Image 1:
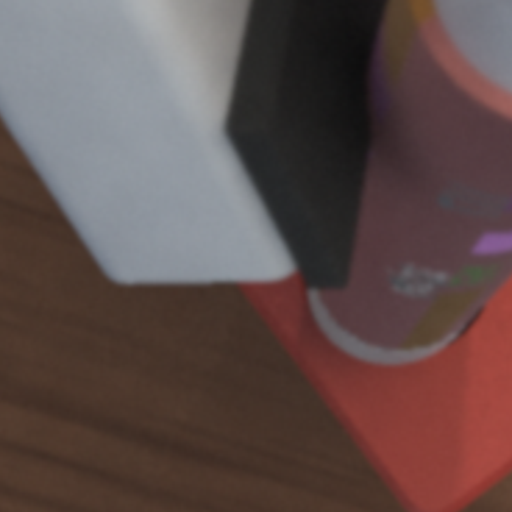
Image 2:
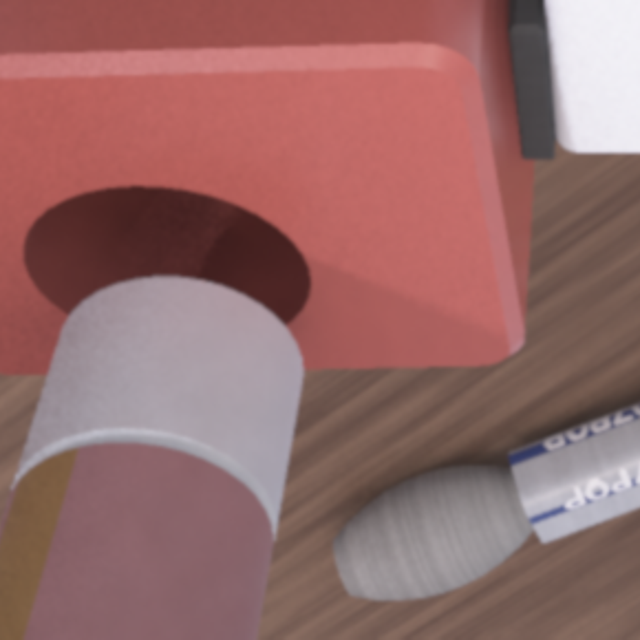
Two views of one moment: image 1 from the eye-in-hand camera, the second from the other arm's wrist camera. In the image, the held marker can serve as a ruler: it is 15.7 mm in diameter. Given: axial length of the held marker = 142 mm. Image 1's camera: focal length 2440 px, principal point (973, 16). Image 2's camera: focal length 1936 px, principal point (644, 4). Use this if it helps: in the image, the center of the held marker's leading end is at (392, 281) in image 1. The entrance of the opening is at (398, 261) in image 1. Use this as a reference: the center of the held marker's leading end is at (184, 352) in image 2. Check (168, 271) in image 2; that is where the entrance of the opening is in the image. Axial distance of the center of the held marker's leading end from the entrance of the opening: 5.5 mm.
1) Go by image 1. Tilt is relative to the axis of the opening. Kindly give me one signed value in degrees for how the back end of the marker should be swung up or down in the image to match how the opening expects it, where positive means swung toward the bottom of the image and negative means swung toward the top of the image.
+5°
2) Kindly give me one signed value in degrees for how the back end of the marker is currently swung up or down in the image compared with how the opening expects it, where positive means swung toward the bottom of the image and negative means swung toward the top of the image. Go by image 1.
-5°
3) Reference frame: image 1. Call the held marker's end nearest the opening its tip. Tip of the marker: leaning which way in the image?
Left
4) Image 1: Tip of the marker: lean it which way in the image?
Right
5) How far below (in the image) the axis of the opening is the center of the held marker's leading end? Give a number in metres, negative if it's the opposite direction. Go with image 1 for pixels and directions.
0.0021
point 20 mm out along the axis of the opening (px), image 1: (376, 252)
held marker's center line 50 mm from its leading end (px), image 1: (439, 200)
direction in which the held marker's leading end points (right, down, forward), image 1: [-0.29, 0.22, 0.93]
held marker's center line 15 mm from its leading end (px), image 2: (137, 541)
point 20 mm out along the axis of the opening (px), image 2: (109, 551)
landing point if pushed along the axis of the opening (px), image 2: (198, 281)
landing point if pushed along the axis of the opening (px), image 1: (398, 283)
